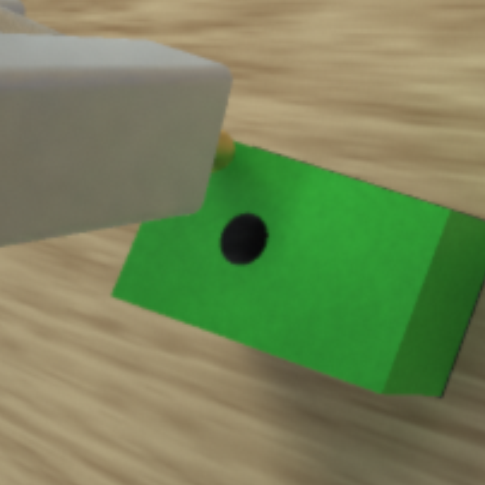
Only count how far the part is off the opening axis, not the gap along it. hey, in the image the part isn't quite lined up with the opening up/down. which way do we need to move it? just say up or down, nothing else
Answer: down
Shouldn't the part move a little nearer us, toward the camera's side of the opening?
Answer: Yes
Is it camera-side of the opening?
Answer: No.
